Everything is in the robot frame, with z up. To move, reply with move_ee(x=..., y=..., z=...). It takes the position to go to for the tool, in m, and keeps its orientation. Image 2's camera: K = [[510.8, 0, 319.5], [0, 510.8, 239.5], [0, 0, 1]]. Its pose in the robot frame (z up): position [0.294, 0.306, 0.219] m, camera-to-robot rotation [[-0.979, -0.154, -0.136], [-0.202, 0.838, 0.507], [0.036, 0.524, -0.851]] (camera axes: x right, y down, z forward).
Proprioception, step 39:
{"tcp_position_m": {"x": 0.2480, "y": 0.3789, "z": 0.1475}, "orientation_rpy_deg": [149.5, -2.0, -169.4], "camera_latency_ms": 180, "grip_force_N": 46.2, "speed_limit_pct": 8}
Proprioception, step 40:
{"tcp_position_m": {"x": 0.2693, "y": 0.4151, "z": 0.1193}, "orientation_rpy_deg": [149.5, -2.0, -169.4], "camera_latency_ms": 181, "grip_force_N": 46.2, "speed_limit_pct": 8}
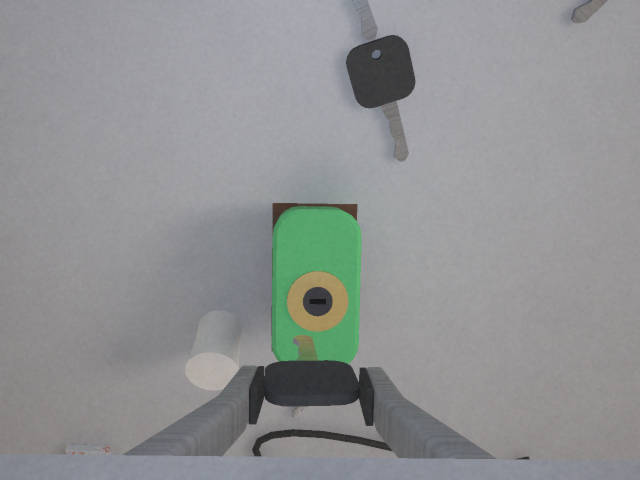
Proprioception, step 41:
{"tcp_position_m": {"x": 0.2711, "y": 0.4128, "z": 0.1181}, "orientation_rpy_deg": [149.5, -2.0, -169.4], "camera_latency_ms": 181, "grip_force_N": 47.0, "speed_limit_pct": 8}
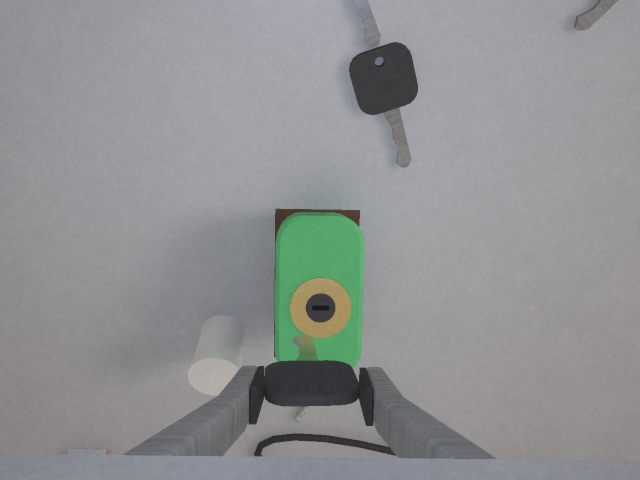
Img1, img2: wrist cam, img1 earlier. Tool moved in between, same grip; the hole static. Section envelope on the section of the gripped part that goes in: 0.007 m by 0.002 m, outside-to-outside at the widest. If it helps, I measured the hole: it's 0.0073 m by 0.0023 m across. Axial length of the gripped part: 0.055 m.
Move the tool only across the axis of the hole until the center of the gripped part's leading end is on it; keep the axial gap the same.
move_ee(x=0.2633, y=0.4086, z=0.1167)
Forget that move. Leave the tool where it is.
move_ee(x=0.2711, y=0.4128, z=0.1181)
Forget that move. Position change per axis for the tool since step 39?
{"x": 0.0231, "y": 0.0339, "z": -0.0294}
